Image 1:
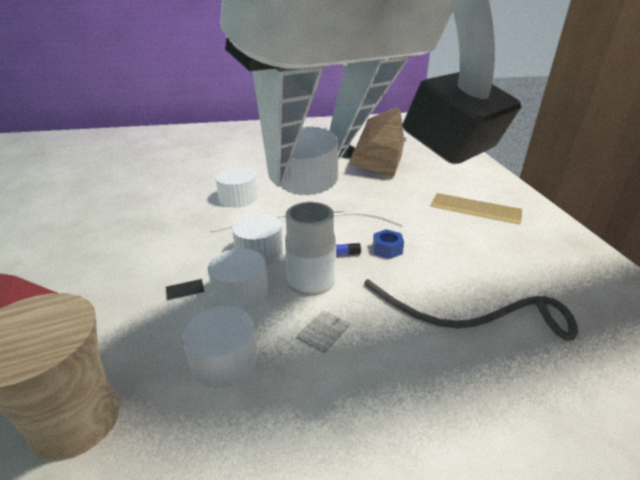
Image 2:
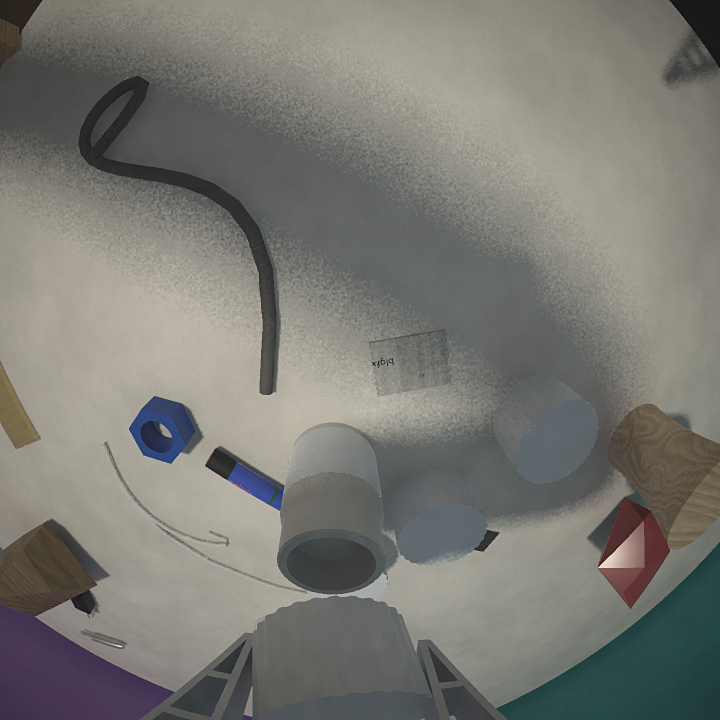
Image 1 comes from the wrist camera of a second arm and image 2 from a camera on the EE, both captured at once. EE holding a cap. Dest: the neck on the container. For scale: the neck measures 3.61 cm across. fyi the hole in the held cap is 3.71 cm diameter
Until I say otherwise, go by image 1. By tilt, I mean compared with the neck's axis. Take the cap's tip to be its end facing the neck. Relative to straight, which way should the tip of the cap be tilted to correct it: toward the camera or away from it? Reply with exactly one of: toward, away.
toward

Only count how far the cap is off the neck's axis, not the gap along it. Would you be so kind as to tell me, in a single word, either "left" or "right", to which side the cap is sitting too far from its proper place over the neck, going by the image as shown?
left

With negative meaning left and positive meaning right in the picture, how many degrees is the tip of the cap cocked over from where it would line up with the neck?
2.5°

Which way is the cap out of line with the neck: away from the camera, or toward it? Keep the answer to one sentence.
It is out of line away from the camera.

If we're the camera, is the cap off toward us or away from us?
away from us

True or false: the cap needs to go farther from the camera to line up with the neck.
False
